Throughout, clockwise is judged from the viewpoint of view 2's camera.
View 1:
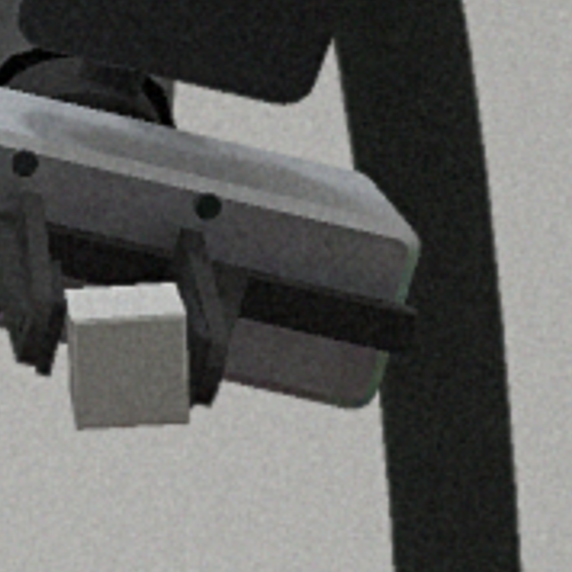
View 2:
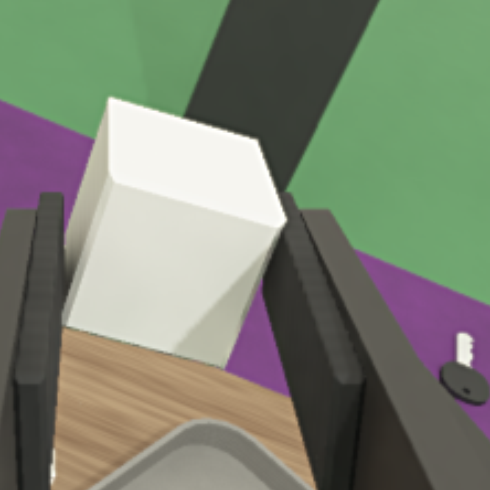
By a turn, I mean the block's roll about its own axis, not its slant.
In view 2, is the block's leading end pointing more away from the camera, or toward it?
Away

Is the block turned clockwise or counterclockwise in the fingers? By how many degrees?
Clockwise, 17°
